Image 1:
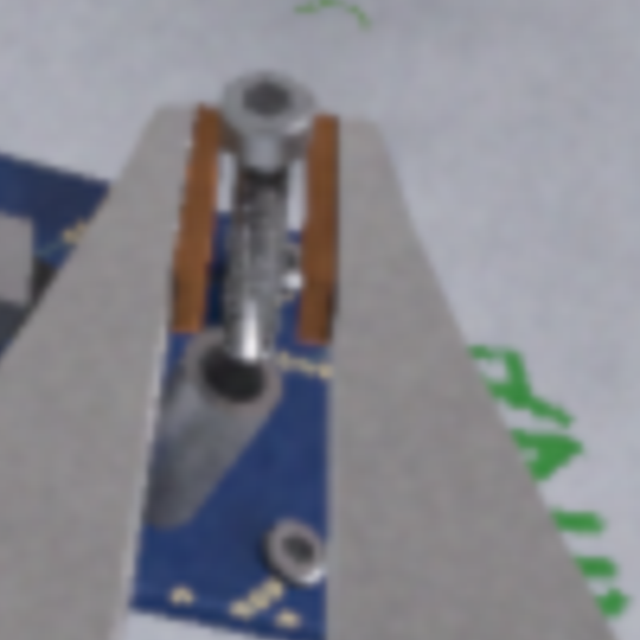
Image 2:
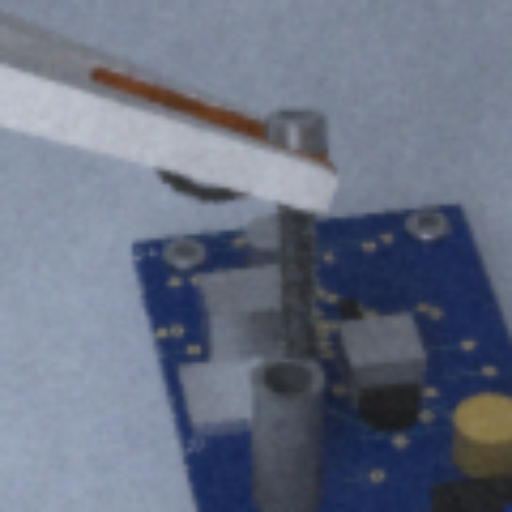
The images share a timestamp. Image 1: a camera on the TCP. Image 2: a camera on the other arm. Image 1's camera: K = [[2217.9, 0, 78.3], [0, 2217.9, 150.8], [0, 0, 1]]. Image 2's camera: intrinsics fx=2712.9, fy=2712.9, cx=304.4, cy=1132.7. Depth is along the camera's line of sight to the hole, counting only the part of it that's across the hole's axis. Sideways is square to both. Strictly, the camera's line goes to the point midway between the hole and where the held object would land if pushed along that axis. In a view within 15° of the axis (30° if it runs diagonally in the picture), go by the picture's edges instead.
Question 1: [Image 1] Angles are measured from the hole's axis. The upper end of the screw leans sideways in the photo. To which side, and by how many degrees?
Left, 19°
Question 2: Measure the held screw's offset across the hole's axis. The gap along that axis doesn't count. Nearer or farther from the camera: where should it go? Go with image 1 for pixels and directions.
nearer
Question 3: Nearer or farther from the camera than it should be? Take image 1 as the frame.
farther
